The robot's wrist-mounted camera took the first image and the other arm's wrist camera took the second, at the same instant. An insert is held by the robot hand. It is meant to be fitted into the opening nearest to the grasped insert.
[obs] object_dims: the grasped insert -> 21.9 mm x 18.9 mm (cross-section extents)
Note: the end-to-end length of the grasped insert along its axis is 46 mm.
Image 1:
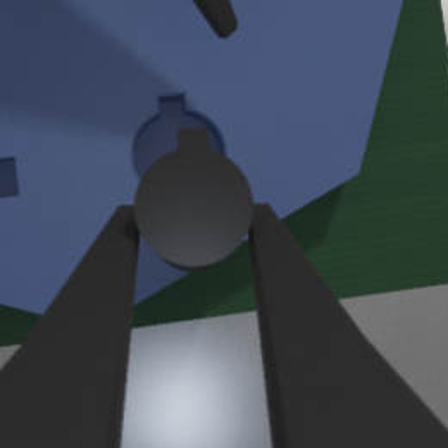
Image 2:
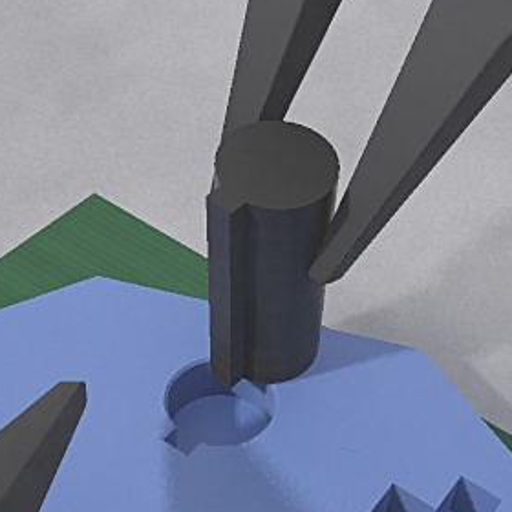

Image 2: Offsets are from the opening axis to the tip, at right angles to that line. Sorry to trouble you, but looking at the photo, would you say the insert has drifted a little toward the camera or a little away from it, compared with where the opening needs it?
away

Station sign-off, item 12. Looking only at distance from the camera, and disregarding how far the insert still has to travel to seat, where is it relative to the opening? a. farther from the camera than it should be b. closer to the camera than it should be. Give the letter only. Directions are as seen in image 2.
a

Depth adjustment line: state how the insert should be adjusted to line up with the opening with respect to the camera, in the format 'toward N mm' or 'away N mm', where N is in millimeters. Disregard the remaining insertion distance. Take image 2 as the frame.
toward 13.2 mm

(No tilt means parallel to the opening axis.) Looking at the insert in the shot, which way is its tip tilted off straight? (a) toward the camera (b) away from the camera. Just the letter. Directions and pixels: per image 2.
b

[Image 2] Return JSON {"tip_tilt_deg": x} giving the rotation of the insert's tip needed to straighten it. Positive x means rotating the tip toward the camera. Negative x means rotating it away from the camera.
{"tip_tilt_deg": 5.6}

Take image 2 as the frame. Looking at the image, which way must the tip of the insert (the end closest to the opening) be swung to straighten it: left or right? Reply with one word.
left

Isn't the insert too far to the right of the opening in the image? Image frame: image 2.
Yes

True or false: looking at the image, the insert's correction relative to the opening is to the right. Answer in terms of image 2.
False

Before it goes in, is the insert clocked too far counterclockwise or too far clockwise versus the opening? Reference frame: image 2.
clockwise

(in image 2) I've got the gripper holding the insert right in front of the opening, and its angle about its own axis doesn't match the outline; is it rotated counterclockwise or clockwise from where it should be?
It's rotated 7.0° clockwise from where it should be.
